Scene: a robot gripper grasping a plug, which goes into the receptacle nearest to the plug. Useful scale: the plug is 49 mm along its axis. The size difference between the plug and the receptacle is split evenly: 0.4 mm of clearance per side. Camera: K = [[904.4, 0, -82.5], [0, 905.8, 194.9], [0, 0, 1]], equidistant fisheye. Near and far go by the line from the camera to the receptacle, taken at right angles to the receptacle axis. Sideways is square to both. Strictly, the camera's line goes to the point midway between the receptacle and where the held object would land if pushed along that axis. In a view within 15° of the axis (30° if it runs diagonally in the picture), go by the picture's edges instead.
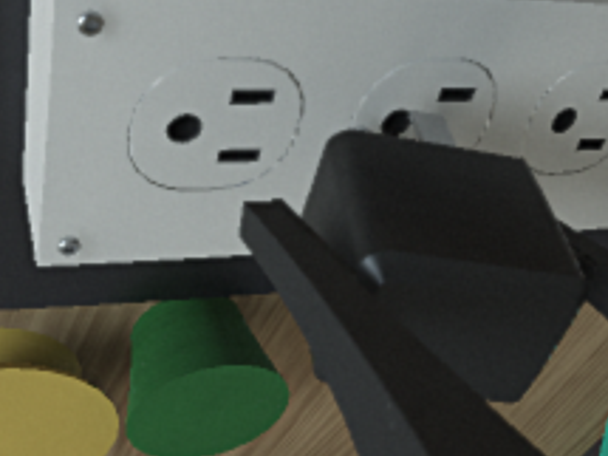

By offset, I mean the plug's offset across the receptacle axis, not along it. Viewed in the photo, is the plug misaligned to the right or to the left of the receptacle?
Left
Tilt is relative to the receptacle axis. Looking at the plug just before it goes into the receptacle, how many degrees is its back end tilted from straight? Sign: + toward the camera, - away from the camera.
+11.6°
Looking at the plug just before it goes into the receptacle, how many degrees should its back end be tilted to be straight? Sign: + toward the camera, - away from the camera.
-11.6°
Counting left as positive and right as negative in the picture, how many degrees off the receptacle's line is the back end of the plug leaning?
5.9°
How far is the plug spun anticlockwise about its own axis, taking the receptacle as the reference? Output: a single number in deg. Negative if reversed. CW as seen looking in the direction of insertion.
-3.0
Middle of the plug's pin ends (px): x=388, y=140
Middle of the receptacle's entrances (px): x=423, y=122
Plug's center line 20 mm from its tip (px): x=414, y=212
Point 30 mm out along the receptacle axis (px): x=496, y=242
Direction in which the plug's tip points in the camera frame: [0.20, -0.61, 0.77]
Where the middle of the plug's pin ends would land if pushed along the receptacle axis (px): x=382, y=130
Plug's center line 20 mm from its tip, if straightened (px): x=433, y=220
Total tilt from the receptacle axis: 13.0 deg
